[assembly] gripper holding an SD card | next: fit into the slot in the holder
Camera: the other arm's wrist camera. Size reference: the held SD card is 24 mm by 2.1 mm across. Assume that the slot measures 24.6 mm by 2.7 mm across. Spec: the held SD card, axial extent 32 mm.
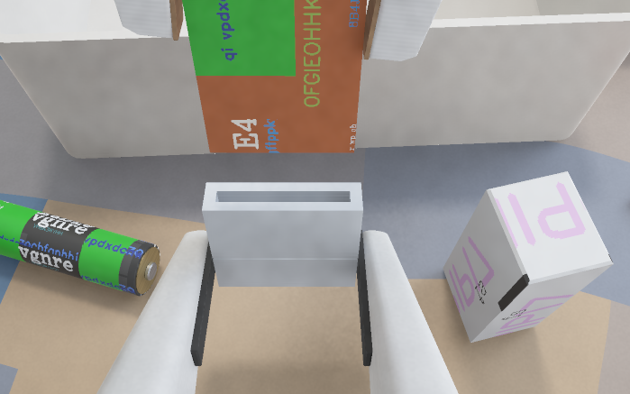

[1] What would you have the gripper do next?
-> It's lined up and straight, so slide it straight in.
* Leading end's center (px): (282, 149)
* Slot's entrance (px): (283, 196)
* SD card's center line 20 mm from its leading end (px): (276, 38)
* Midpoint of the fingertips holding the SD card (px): (273, 39)
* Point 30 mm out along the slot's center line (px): (274, 45)
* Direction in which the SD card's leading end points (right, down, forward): [0.00, 0.60, 0.80]
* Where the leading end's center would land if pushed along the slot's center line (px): (284, 196)
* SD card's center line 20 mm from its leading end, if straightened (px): (276, 38)
